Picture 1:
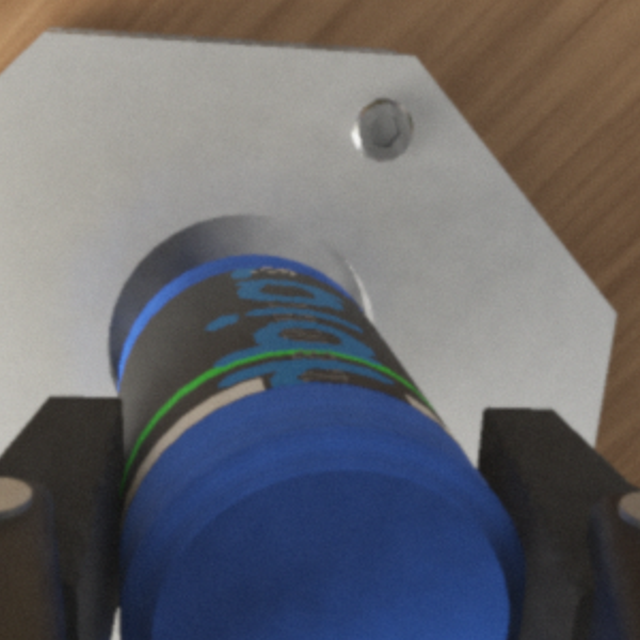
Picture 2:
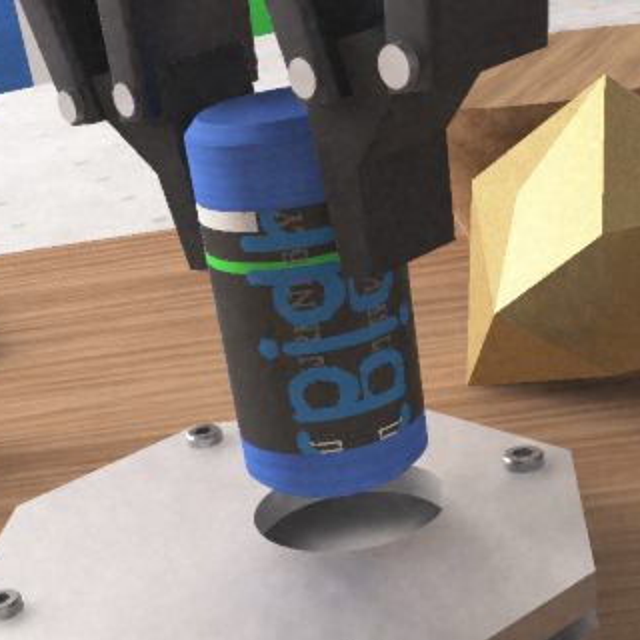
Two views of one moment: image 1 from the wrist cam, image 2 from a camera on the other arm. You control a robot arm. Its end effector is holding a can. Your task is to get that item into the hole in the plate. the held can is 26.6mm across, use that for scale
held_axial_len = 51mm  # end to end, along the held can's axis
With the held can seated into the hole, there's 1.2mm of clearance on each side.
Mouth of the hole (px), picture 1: [243, 349]
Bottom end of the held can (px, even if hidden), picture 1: [250, 378]
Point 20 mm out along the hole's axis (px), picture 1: [264, 412]
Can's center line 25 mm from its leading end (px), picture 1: [281, 474]
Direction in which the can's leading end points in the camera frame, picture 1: [-0.14, -0.37, 0.92]
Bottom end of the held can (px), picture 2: [338, 462]
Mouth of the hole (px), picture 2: [349, 504]
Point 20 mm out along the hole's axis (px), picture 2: [331, 378]
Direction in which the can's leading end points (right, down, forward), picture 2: [0.17, 0.87, 0.46]
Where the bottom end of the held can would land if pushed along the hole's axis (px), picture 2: [344, 506]
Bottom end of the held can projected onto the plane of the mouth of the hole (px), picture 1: [243, 357]
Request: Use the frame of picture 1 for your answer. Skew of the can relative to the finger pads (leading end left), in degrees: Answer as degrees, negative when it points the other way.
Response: 5
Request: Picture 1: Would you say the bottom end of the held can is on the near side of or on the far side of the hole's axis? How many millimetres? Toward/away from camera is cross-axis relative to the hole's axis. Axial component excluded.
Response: 0.9 mm to the far side
